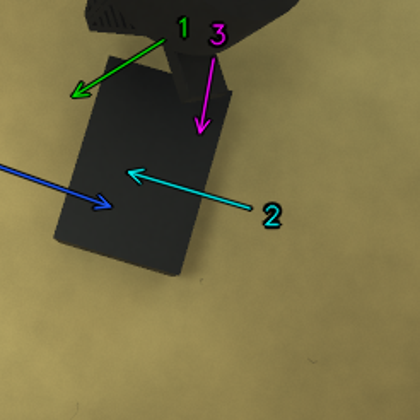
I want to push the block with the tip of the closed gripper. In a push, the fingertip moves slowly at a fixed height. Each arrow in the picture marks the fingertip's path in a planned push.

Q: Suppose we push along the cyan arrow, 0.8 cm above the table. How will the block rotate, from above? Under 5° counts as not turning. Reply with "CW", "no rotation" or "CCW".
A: no rotation
